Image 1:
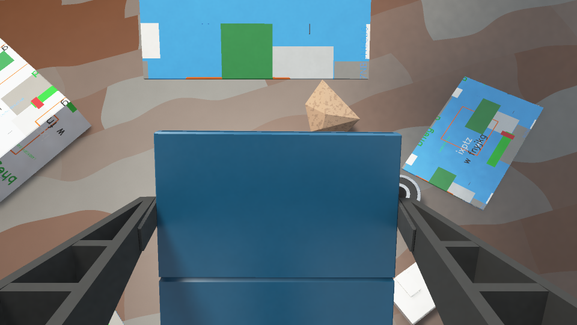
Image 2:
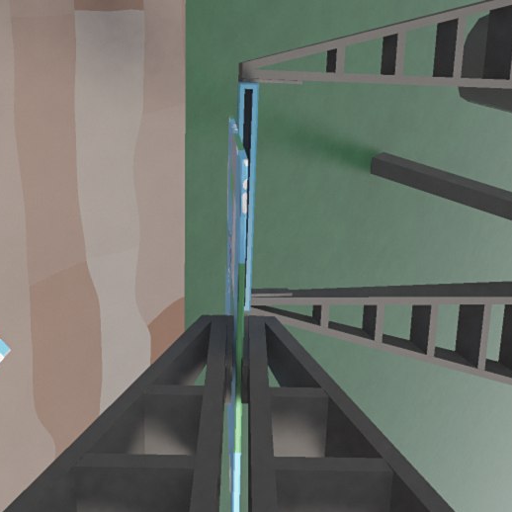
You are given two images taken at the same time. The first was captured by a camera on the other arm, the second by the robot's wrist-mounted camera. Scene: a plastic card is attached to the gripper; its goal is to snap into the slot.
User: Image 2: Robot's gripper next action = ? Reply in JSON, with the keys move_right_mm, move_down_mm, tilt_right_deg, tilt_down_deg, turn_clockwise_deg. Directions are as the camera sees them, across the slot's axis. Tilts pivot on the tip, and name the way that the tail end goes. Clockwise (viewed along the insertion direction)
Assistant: {"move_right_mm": 4.0, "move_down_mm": -5.1, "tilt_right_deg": -1, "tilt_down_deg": -1, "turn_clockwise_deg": 1}
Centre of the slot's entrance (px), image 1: [278, 131]
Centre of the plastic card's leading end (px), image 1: [256, 79]
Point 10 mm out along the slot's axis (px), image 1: [278, 89]
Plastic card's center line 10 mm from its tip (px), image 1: [256, 36]
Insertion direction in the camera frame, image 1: [-0.01, 0.99, 0.16]
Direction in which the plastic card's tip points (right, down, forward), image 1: [0.00, 0.98, 0.19]
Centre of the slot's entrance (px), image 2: [244, 201]
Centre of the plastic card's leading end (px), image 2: [228, 230]
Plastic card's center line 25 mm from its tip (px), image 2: [230, 255]
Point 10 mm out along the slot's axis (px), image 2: [245, 207]
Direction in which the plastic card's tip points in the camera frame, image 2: [-0.06, -0.25, 0.97]
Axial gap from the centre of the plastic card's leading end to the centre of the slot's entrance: 12.3 mm
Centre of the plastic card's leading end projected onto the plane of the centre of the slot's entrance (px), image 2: [229, 221]
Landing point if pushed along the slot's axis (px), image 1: [257, 130]
